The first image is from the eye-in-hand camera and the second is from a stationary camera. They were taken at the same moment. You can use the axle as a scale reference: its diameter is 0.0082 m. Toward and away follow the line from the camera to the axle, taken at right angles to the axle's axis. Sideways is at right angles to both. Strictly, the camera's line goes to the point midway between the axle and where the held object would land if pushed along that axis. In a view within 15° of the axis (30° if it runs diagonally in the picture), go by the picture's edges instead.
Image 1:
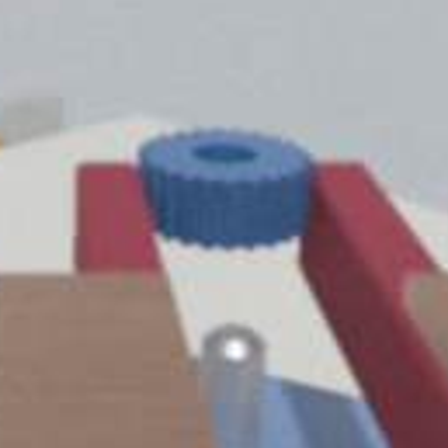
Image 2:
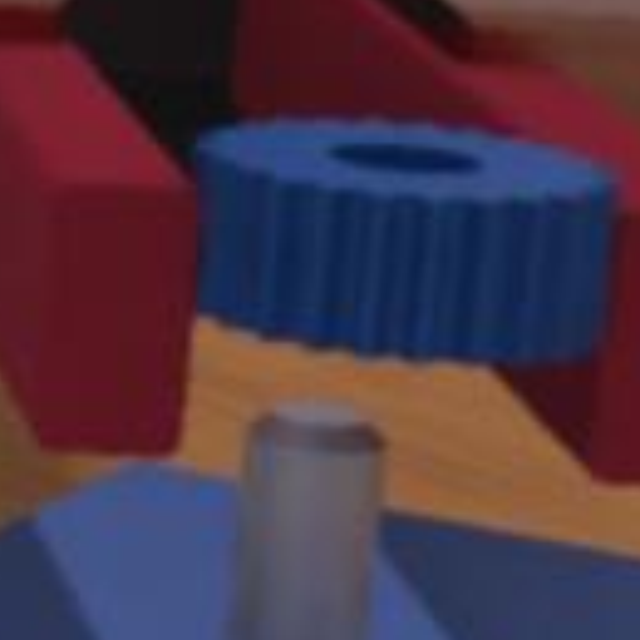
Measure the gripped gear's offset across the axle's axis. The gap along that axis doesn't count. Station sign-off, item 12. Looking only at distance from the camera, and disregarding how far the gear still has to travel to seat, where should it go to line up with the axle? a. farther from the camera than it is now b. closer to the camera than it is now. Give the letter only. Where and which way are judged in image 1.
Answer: b
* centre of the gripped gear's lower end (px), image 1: [220, 219]
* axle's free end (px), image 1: [234, 332]
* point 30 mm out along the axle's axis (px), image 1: [247, 103]
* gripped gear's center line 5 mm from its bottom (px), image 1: [222, 184]
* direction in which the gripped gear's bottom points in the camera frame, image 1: [0.00, 0.94, 0.33]
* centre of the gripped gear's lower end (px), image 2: [388, 317]
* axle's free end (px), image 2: [318, 413]
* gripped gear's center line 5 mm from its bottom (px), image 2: [397, 231]
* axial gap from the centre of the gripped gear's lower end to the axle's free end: 9.5 mm
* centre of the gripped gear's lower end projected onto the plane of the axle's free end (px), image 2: [371, 479]
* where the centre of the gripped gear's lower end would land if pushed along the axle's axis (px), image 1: [217, 284]
